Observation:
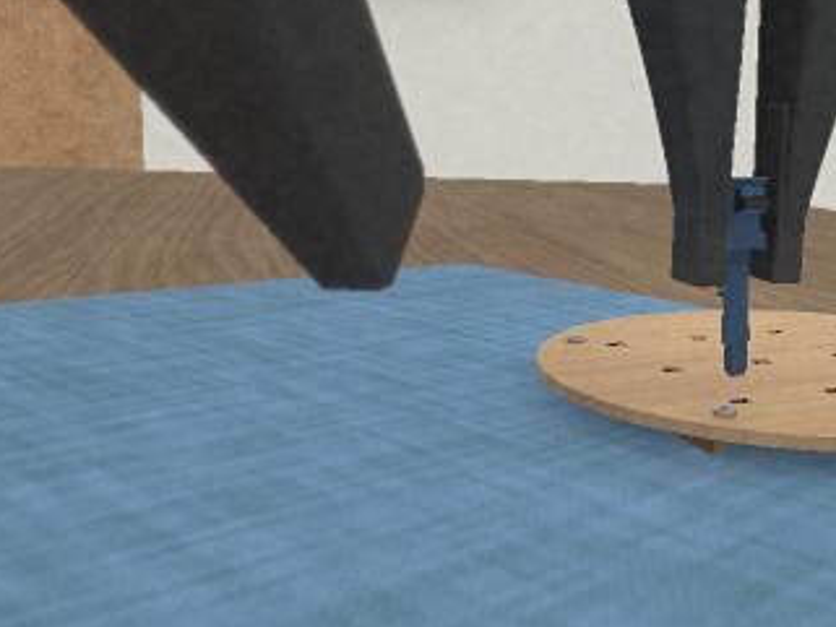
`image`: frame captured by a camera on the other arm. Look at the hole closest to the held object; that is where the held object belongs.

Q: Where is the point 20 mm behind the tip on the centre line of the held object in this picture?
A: (735, 281)
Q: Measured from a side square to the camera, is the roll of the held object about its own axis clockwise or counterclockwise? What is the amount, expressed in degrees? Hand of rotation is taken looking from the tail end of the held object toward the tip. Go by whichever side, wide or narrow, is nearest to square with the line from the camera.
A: Unclear from this view: somewhere between 16° clockwise and 43° counterclockwise. I'd look again from closer, or from another side.
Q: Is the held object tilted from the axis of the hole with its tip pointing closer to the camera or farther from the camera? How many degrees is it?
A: 1° closer
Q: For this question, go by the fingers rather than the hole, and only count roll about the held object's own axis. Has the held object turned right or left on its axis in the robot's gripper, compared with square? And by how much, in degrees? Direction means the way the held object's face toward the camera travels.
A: Unclear from this view: probably between 14° left and 46° right. A closer look or another angle would help.
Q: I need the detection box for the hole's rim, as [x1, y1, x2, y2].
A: [726, 398, 753, 404]
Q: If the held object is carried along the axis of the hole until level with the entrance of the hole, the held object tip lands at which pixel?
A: (734, 401)
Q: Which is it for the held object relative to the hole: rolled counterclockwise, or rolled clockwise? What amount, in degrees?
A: Can't tell exactly from this view: probably between 38° clockwise and 21° counterclockwise. I'd look again from closer, or from another side.
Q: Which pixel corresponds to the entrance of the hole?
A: (739, 401)
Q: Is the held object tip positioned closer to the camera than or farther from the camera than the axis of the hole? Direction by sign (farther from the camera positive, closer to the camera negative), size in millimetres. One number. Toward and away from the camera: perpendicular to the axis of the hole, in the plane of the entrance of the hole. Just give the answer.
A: -0.8
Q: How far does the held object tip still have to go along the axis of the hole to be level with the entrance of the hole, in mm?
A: 5.7 mm
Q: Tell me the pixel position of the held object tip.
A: (735, 375)
